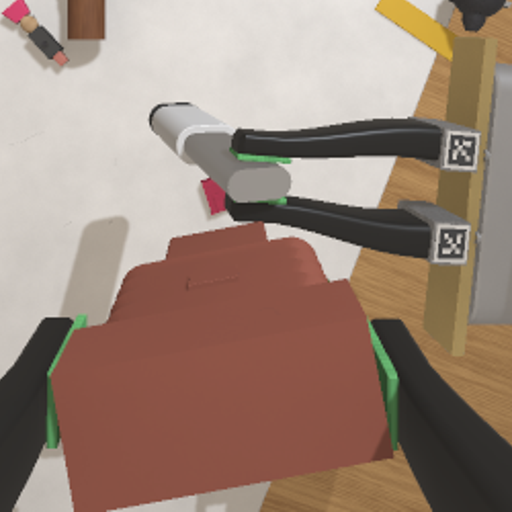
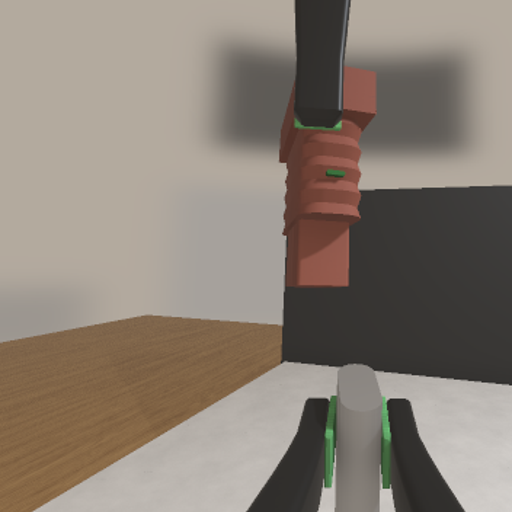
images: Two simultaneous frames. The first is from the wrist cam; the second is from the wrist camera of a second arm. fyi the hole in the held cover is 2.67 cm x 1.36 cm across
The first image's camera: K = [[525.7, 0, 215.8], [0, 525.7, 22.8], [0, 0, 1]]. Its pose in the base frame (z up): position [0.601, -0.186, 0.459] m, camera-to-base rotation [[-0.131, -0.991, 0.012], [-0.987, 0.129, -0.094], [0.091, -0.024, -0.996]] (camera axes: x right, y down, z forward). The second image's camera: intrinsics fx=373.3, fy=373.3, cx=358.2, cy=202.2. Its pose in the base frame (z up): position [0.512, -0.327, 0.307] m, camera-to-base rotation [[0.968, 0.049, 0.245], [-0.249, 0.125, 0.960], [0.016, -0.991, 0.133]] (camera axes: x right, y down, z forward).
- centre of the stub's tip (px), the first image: (260, 184)
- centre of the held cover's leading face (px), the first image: (221, 256)
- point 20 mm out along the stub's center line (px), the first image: (282, 202)
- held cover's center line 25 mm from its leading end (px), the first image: (221, 295)
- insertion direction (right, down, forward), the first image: [-0.30, 0.00, 0.96]
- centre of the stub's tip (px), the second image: (358, 385)
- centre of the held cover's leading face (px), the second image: (314, 286)
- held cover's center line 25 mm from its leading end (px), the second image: (316, 217)
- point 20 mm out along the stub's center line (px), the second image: (360, 320)
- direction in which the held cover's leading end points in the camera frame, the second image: [-0.01, 0.97, -0.23]
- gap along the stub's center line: 24 mm
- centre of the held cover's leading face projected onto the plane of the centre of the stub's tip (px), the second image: (313, 351)
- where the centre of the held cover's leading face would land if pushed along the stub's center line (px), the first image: (201, 228)
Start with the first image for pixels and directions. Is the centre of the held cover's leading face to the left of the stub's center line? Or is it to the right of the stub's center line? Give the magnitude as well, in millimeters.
23 mm left
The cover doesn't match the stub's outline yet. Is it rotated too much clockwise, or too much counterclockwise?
It's rotated too much counterclockwise.
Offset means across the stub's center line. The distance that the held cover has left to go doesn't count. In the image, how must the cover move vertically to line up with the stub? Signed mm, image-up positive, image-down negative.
+13 mm
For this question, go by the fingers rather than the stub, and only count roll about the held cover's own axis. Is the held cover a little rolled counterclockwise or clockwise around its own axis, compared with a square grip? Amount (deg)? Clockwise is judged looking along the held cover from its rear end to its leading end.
11° counterclockwise
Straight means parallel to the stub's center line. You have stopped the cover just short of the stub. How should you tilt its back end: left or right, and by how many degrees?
Right, 18°
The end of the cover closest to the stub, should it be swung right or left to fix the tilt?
It should be swung left.
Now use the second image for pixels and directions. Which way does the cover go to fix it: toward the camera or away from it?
Toward the camera, 22 mm.
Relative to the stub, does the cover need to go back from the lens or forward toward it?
Forward toward the lens, 22 mm.
